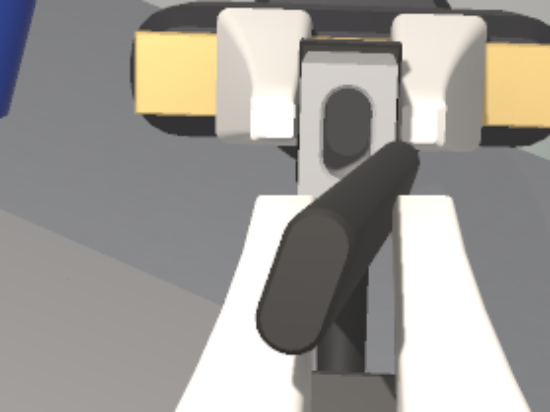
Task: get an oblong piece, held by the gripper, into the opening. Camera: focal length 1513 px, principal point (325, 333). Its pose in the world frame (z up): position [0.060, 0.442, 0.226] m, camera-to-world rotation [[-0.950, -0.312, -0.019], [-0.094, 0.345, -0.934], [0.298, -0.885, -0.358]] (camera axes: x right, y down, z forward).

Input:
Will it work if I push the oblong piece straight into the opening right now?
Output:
Not yet. Swing the oblong piece's rear end 6 degrees right and 3 degrees toward the bottom of the picture, pivoting on its tip. Turn it 18 degrees counterclockwise, as seen from its rear end. Move the oblong piece 6.1 mm left and 5.5 mm toward the top of the picture. Then slide it straight in.

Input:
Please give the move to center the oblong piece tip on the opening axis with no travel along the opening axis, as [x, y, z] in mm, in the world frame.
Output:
[7.5, -0.2, 3.3]

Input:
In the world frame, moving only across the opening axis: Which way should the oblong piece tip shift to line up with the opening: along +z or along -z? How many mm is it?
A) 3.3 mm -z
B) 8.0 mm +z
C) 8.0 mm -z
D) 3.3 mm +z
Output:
D

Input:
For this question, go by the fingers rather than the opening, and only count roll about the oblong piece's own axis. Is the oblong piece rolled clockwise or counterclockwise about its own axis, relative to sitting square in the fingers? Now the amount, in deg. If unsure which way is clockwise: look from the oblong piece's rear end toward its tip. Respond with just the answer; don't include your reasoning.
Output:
clockwise, 20 degrees

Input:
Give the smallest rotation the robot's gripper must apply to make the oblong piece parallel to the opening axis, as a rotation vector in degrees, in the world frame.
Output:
[-1, -1, 6]

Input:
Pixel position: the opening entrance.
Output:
(347, 134)

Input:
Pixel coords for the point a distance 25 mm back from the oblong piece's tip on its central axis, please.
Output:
(375, 201)

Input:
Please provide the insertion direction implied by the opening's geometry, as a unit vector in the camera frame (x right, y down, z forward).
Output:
[0.02, -0.24, 0.97]

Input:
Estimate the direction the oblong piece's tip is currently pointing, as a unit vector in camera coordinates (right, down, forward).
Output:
[0.12, -0.18, 0.98]

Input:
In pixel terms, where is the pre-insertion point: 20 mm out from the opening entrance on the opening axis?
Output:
(346, 151)

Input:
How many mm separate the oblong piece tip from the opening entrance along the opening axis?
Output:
Unclear from nearly end-on: roughly 6 to 30 mm. A look from the side would settle it.

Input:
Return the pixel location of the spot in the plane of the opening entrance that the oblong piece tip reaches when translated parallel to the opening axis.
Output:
(388, 172)

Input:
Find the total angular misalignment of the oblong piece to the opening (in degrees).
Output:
6 degrees
